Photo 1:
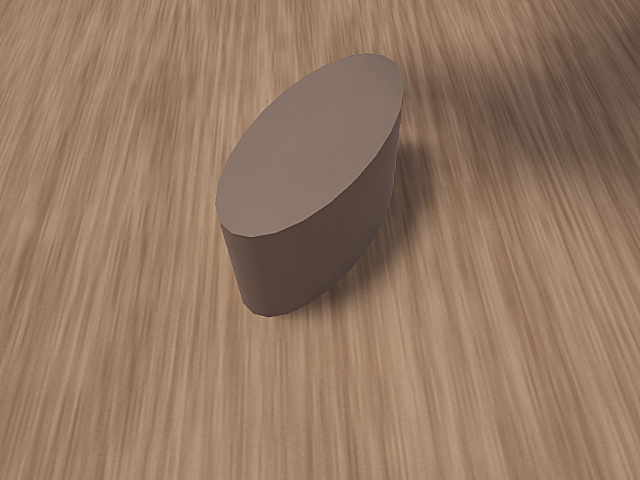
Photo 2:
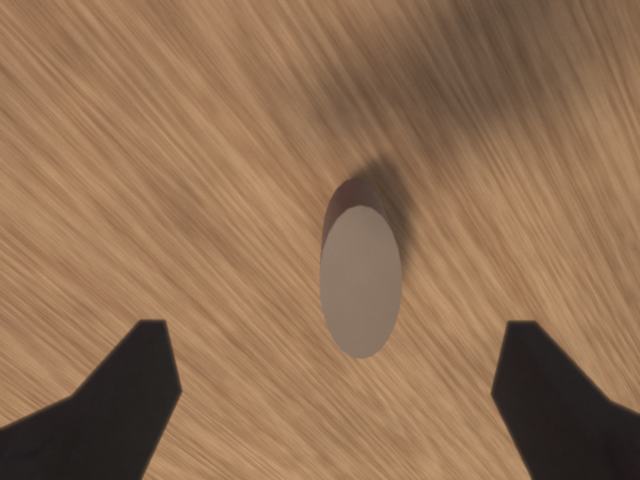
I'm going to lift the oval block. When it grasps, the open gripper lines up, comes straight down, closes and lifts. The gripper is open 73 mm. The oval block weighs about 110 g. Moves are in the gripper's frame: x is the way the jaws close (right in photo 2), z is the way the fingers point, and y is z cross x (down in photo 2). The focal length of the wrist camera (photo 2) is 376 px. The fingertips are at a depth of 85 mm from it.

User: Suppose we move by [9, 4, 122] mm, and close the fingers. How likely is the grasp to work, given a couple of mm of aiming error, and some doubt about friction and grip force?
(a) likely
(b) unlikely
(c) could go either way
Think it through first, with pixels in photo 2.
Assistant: Open fingertips: [280, 200] and [419, 198]
Their height above the table: 14 mm
Way in: clear.
The fingers overlap it by 31 mm from their tips.
Width at the pads: 31 mm
Once gripped, the pads press on it about 20° from head-on.
Weight: about 110 g
Center of mass: [357, 267], 35 mm horizontally from the middle of where it's gripped
The pads can hold that.
Answer: a
